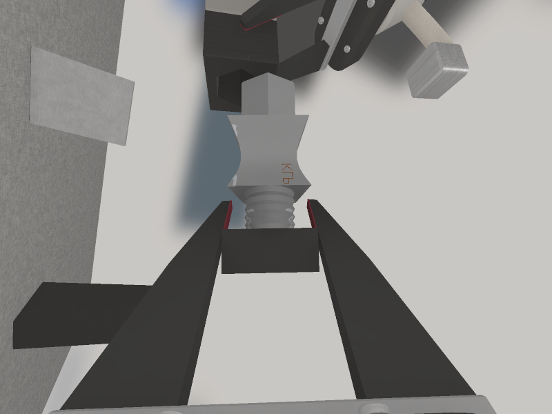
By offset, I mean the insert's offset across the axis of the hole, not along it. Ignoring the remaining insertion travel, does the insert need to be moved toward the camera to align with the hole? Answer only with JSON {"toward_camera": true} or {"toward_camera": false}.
{"toward_camera": false}
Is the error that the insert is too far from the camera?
No
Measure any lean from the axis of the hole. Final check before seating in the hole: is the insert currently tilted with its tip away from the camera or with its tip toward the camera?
It is tilted with its tip 9° toward the camera.
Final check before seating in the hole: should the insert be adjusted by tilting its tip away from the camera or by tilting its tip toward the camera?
It should be adjusted by tilting its tip 9° away from the camera.
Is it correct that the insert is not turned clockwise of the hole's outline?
Yes
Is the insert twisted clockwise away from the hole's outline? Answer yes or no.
No
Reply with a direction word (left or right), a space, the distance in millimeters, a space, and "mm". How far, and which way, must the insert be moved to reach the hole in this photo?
left 15 mm
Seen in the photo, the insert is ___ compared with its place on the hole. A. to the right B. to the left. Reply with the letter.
A
